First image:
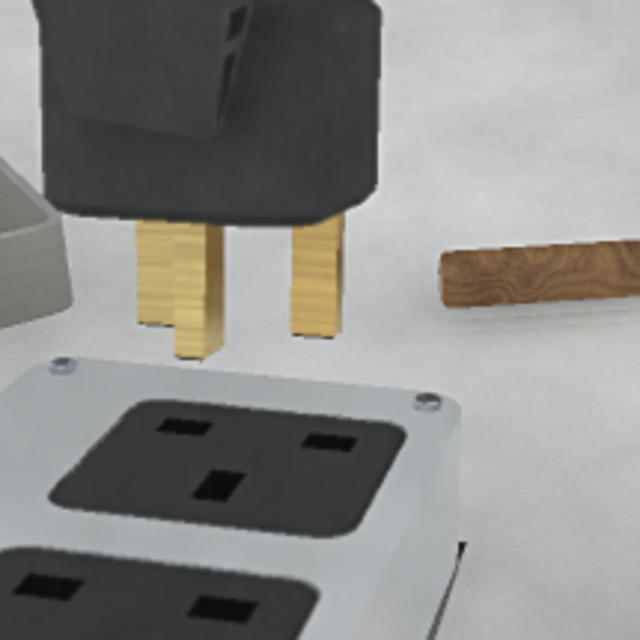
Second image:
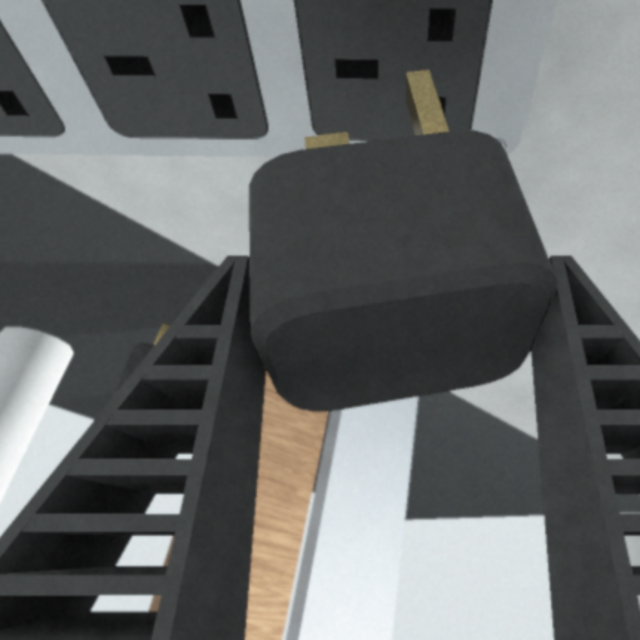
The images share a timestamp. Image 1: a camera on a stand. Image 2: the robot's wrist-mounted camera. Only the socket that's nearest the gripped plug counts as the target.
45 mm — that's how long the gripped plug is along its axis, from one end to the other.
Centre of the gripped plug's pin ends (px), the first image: (217, 343)
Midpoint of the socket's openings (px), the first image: (236, 462)
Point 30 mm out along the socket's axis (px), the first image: (228, 258)
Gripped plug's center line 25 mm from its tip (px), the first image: (218, 153)
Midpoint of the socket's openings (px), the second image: (392, 69)
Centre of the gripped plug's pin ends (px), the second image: (366, 135)
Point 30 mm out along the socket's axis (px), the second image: (391, 177)
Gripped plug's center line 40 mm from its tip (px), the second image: (403, 322)
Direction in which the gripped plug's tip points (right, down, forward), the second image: [-0.17, -0.78, 0.60]
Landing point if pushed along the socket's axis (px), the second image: (369, 68)
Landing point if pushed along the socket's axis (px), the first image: (223, 477)
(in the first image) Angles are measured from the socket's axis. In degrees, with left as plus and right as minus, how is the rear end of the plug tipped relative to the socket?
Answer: -2°
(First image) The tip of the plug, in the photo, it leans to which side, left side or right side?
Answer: left
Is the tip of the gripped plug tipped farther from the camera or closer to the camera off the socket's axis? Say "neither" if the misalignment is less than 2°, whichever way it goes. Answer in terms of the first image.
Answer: Closer
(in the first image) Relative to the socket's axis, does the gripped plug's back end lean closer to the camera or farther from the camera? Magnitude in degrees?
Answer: Farther, 10°
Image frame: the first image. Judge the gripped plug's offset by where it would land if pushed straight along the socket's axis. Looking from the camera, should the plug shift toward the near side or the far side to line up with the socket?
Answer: Far side
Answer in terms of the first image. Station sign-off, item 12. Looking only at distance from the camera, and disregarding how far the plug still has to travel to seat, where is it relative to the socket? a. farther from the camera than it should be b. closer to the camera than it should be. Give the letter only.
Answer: b
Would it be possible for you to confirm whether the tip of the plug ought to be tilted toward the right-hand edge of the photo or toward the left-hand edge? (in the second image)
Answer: It ought to be tilted toward the right-hand edge.
